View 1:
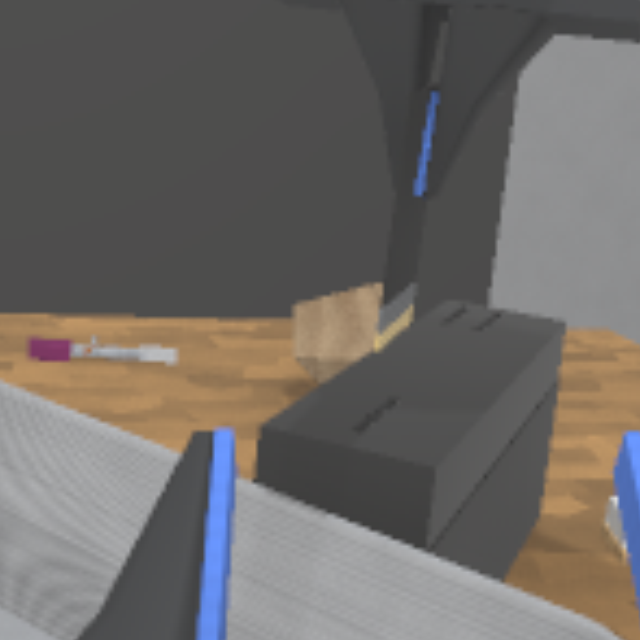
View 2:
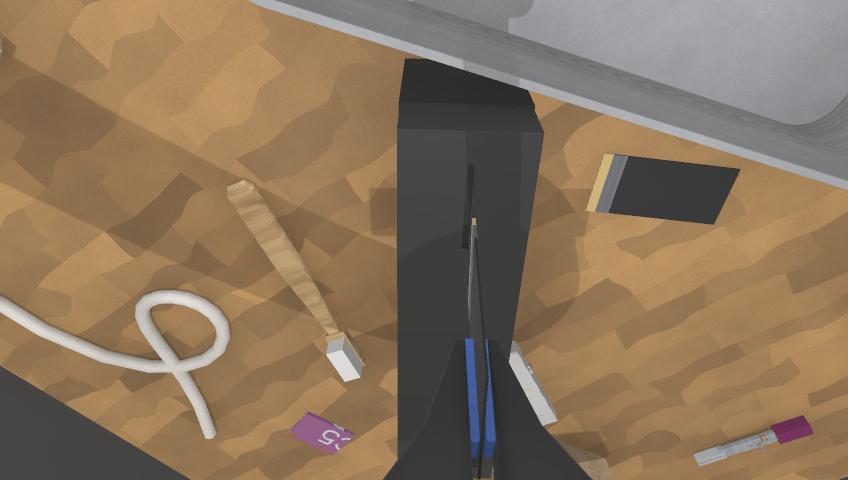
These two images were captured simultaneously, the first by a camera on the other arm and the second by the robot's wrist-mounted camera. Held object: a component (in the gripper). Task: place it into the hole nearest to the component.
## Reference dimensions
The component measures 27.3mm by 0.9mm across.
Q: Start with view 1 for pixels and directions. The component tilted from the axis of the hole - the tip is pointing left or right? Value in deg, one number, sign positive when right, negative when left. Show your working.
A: Tip at (393, 334)
50 mm back along its center line: (422, 123)
If it were straight, that would be at (419, 121)
The difference has a component of 2.7 px right
At about 4.46 px/mm, that's 2.7 / 4.46 = 0.6 mm
Its rear end leans asin(0.6 / 50) = 1° that way, so its tip points left
So: -1
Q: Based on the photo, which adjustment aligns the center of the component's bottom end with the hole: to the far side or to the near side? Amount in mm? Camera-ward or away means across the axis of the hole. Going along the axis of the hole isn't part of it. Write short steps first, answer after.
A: View 1: tip at (393, 334), hole at (377, 414)
View 2: tip at (471, 261), hole at (468, 209)
Let g be the gap along the axis, d the offset away from view 1's camera, and s the offset to the right in view 1
s ≈ 1.5 mm
In view 1 it looks 18.6 mm out along the axis: 0.95 g + 0.31 d = 18.6
In view 2 it looks 14.2 mm out along the axis: 0.51 g + 0.86 d + 0.1 s = 14.2
Solving: g = 17.7 mm, d = 5.9 mm
So: near side, 5.9 mm
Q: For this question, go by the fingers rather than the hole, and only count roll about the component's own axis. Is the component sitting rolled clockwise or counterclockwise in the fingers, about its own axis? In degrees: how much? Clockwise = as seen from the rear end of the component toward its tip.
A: 0°
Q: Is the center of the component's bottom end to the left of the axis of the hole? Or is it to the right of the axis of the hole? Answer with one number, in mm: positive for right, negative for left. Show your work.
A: Tip at (393, 334), hole at (377, 414)
Gap along the axis ≈ 17.6 mm
Pushed straight in, it lands at (384, 407)
Its miss has a component of 6.6 px right
Scale that way ≈ 4.31 px/mm
Offset = 6.6 / 4.31 = 1.5 mm
So: 1.5
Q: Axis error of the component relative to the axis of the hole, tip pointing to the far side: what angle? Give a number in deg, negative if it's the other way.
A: 4
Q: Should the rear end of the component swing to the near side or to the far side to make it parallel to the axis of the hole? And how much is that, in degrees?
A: far side, 4°
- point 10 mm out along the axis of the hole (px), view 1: (382, 372)
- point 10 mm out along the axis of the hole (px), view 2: (470, 227)
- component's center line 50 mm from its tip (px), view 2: (480, 398)
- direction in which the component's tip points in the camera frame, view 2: [0.04, -0.50, 0.86]
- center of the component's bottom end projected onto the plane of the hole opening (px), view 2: (468, 227)
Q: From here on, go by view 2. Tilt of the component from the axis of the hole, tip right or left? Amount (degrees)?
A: right, 1°
